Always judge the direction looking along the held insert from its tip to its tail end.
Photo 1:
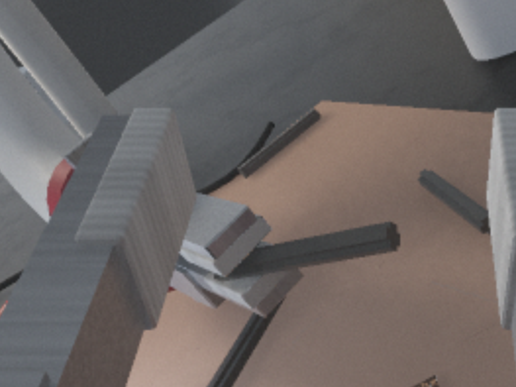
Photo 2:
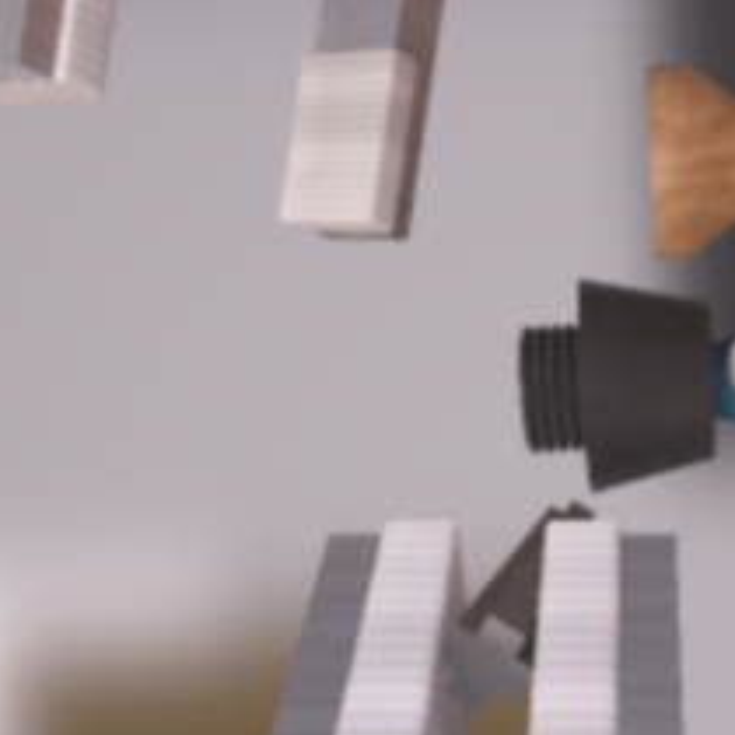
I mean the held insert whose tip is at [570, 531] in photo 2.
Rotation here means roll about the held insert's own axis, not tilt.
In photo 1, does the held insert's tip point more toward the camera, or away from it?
toward
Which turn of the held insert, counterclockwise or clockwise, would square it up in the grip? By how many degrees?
clockwise, 30 degrees
